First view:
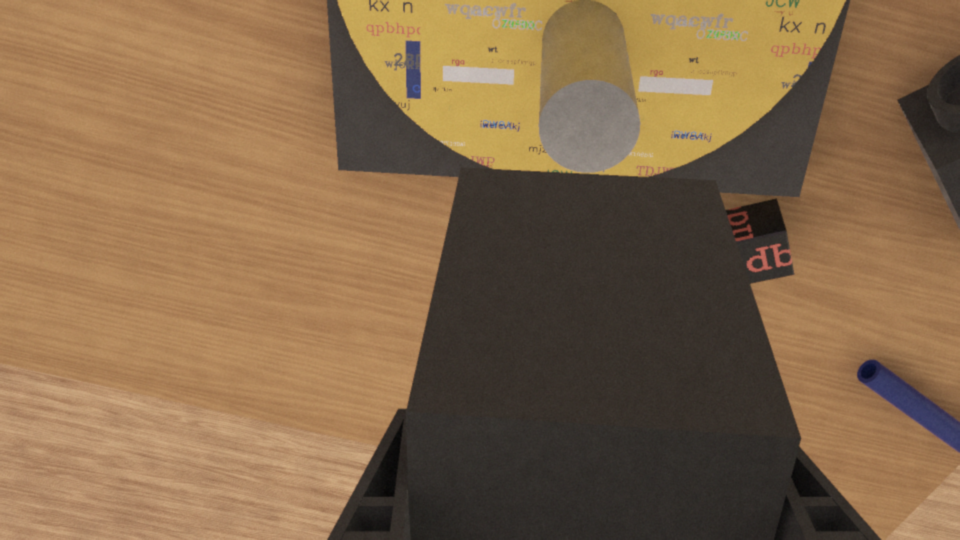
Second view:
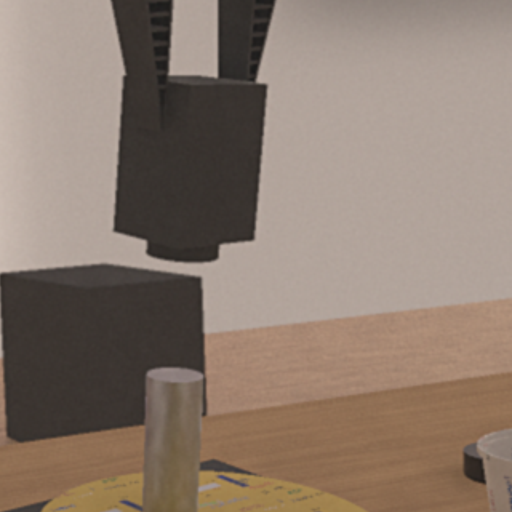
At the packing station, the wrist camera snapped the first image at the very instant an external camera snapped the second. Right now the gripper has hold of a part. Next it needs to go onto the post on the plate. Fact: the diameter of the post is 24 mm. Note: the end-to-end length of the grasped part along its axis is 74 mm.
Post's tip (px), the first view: x=589, y=127
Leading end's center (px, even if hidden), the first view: x=577, y=248
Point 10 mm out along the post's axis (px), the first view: x=590, y=146
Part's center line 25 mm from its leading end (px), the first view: x=579, y=323
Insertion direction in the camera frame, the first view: [0.07, -0.56, 0.83]
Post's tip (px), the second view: x=175, y=375
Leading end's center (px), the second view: x=182, y=255
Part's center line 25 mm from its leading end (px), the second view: x=186, y=196
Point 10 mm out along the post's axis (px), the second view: x=176, y=352
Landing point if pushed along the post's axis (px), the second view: x=177, y=372
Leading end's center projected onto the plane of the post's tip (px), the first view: x=573, y=135
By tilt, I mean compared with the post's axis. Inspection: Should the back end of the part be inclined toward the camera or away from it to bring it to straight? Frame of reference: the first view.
The back end should be inclined 2° away from the camera.
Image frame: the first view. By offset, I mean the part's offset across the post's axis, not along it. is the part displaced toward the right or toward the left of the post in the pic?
toward the left
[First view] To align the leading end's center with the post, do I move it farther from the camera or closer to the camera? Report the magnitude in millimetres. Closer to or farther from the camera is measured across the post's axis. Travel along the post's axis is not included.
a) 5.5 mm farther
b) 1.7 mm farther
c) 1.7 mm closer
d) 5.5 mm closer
c
